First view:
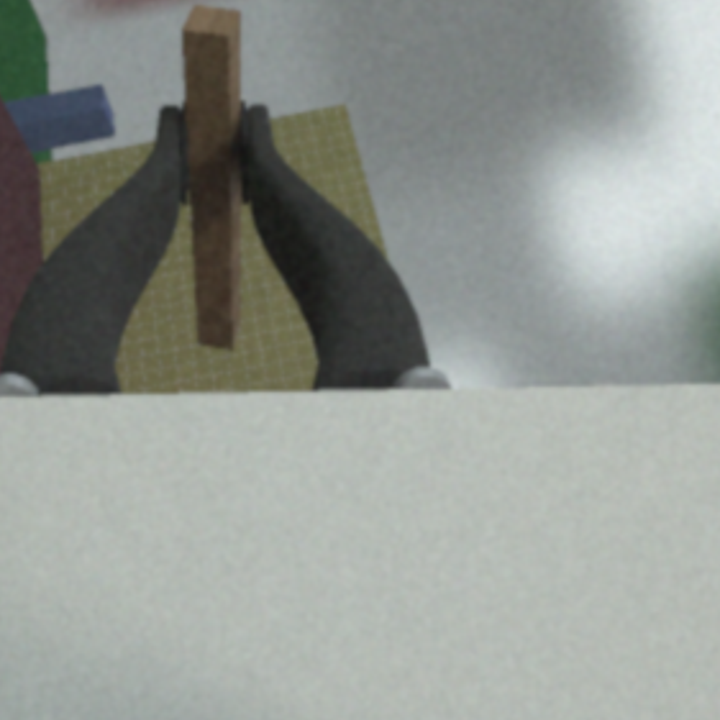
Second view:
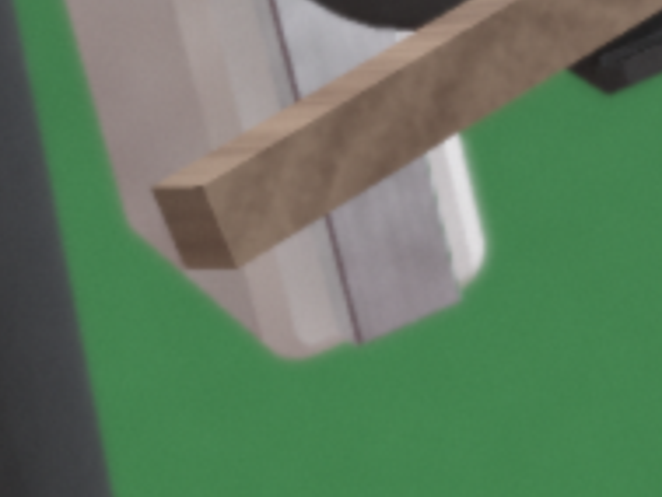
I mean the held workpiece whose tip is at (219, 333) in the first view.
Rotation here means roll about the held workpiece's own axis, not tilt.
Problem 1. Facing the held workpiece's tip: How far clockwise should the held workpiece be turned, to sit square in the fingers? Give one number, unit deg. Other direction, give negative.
15
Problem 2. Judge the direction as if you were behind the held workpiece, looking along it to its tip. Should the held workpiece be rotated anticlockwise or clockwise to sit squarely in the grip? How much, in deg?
15° anticlockwise
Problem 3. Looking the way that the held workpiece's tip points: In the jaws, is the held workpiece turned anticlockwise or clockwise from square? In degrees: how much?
15° clockwise
